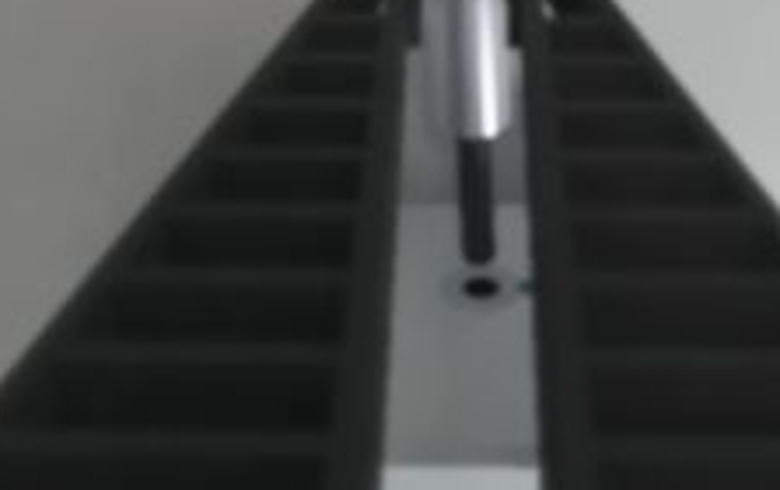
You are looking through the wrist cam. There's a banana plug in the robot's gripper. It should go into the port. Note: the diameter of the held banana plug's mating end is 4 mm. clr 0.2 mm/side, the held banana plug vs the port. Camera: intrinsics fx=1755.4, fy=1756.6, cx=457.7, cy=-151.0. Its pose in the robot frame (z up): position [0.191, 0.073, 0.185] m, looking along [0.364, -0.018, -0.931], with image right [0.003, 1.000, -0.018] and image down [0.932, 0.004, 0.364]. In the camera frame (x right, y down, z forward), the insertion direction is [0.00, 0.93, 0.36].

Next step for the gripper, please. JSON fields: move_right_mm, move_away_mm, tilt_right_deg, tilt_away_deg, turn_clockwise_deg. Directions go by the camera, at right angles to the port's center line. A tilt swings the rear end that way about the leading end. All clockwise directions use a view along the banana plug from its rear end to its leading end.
{"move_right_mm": 0.3, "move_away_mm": -2.4, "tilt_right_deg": 2, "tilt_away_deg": -1, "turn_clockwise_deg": 0}
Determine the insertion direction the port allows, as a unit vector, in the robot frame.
[1.00, 0.00, 0.00]
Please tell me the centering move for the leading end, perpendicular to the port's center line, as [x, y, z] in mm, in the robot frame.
[0.0, 0.3, 2.4]
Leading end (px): [478, 259]
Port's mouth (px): [481, 288]
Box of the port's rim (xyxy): [461, 276, 500, 299]
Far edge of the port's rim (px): [481, 276]
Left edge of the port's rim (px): [461, 288]
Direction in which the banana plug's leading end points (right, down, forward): [0.04, 0.94, 0.34]
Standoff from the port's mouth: 2.1 mm
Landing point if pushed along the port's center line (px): [478, 275]
